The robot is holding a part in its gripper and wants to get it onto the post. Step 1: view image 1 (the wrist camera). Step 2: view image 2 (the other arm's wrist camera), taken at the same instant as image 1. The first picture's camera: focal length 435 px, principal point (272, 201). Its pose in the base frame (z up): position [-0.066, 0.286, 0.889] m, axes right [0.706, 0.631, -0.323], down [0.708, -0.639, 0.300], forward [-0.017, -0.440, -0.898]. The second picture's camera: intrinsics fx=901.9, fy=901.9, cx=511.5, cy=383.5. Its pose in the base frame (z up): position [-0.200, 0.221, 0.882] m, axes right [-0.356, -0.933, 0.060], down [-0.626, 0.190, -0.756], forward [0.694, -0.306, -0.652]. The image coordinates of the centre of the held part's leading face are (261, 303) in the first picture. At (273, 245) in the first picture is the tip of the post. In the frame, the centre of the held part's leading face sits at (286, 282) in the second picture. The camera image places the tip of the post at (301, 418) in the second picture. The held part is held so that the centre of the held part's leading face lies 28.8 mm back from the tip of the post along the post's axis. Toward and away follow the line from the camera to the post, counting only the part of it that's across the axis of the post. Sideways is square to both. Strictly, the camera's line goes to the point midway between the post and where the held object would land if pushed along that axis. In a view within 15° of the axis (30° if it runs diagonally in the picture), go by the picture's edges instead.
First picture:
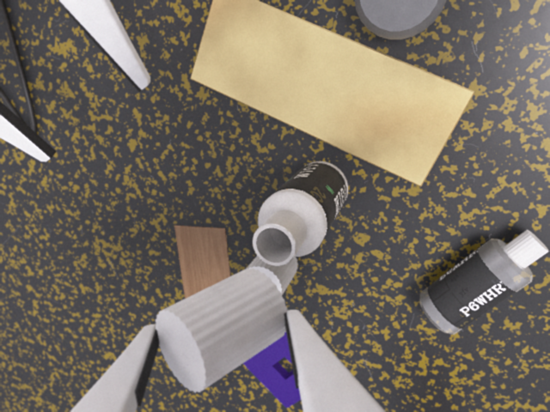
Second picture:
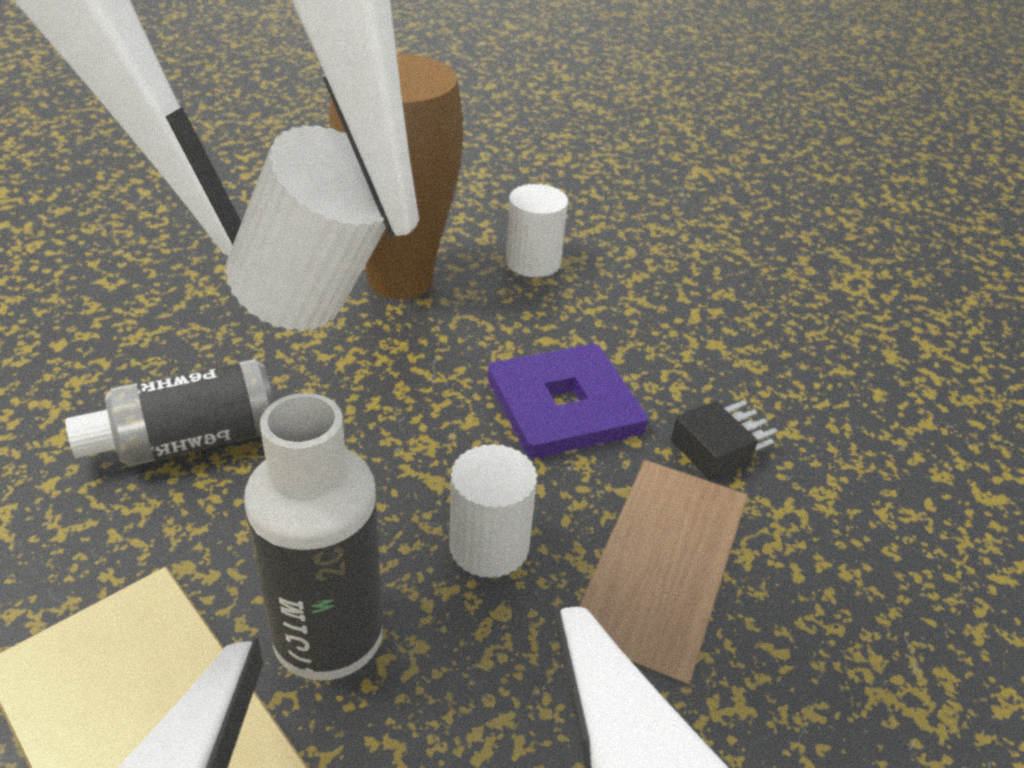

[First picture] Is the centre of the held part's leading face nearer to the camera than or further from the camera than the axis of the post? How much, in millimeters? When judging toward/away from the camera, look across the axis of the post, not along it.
3 mm further

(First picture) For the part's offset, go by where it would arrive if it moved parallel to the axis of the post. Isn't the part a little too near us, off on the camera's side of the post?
No

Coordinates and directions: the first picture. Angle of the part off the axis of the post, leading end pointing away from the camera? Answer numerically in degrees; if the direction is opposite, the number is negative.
-17.1

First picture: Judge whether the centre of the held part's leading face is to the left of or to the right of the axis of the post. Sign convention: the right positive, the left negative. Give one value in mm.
8

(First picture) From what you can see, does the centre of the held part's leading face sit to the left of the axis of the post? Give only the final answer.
No

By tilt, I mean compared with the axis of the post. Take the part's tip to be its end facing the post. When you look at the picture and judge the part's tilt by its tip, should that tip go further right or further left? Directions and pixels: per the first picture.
The tip should go further left.

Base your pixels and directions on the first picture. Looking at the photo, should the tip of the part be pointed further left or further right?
It should be pointed further left.
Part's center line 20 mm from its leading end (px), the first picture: (209, 333)
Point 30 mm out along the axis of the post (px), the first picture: (242, 283)
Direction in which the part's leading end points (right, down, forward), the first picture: [0.71, -0.27, 0.65]
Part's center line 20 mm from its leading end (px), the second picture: (318, 213)
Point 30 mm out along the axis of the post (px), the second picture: (286, 303)
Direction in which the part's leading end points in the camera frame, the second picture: [-0.47, 0.55, 0.69]
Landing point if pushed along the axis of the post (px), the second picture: (299, 391)
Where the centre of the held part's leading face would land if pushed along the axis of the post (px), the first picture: (287, 264)
